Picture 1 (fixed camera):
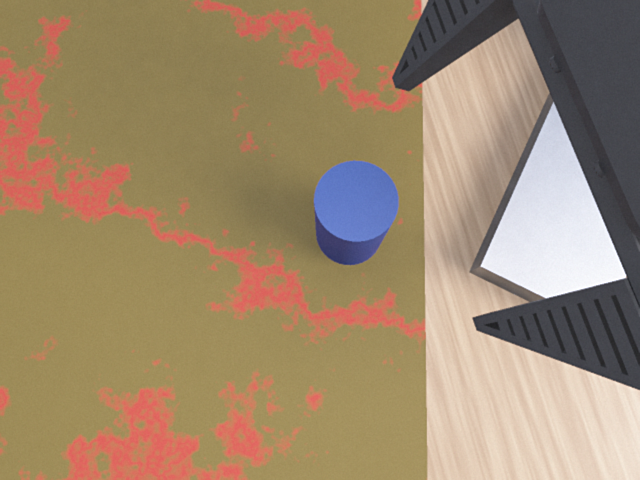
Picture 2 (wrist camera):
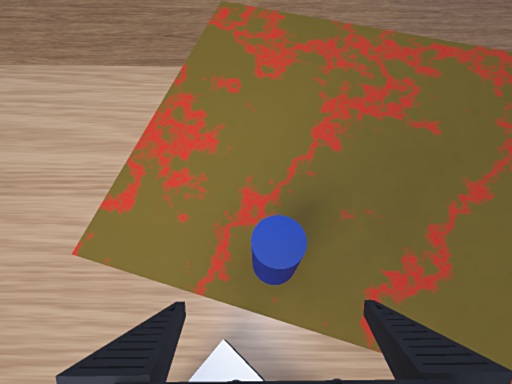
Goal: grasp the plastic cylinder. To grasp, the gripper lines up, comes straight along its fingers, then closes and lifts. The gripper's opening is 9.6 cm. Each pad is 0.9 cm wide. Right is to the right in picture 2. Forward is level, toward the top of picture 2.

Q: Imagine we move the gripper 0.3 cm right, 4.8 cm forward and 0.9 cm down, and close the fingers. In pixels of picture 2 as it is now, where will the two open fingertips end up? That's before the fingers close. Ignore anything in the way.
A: [202, 230] and [351, 228]

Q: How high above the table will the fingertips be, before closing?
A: 2.8 cm

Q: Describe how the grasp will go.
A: It's held firmly, and lifts cleanly.

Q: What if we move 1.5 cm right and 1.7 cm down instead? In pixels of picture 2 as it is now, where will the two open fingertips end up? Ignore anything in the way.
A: [217, 312] and [380, 310]

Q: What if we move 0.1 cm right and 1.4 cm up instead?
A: [180, 306] and [374, 304]

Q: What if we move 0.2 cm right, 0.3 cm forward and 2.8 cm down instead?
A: [199, 308] and [352, 307]

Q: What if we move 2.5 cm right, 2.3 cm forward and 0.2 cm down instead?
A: [234, 266] and [399, 264]

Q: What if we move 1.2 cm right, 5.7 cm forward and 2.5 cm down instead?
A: [219, 225] and [355, 224]

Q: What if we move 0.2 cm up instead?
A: [184, 308] and [364, 307]

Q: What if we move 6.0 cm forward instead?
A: [196, 207] and [347, 205]

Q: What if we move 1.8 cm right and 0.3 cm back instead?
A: [217, 315] and [397, 313]
